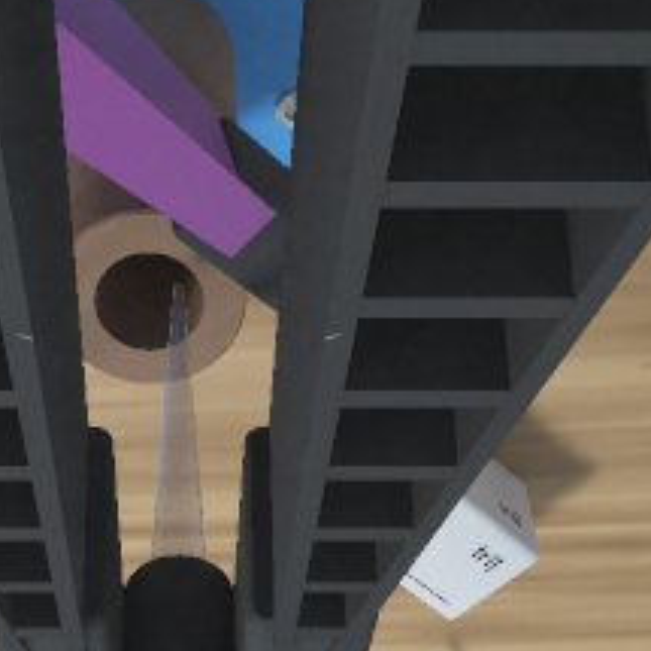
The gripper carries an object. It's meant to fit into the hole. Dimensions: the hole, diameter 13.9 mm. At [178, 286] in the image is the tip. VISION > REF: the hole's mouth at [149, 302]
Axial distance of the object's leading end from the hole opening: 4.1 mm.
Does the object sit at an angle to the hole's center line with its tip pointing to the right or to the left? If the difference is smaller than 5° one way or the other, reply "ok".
ok

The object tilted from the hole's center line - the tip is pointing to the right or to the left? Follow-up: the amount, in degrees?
0°

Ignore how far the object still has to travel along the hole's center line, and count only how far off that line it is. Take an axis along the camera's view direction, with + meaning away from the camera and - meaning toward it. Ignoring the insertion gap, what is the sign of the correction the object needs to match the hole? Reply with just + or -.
+

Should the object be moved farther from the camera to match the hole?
Yes

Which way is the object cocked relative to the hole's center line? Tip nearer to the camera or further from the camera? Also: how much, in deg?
0°
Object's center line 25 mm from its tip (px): [178, 415]
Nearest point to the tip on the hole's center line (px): [148, 321]
